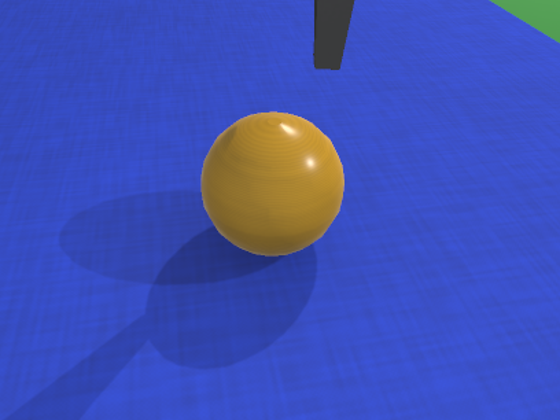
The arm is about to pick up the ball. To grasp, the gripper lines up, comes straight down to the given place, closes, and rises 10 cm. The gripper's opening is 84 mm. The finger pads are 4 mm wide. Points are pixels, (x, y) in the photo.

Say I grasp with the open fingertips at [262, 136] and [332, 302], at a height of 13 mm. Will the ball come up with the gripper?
Yes
